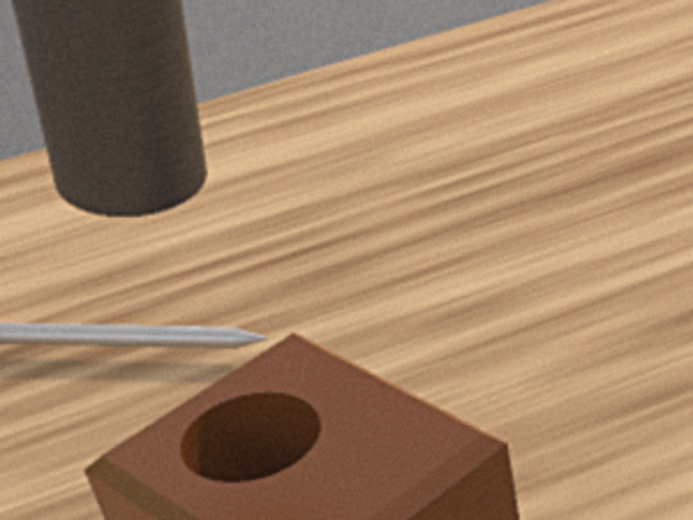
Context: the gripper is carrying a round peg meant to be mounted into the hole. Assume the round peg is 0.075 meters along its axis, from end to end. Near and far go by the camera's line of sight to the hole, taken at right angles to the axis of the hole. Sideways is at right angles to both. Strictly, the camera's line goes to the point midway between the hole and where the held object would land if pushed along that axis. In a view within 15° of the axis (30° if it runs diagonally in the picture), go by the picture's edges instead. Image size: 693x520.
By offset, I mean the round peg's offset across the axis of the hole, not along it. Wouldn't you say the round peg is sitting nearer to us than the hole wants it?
No
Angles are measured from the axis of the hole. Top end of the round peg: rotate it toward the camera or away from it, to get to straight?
Away
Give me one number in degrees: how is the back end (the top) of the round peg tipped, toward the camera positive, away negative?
+5°
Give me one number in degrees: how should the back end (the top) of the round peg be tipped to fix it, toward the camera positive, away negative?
-5°
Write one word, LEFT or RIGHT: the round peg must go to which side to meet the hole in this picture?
RIGHT
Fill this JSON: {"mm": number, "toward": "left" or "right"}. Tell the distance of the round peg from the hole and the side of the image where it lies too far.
{"mm": 4, "toward": "left"}
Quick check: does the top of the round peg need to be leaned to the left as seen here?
Yes.
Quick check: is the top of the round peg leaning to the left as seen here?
No.
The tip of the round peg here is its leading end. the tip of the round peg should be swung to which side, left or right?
right
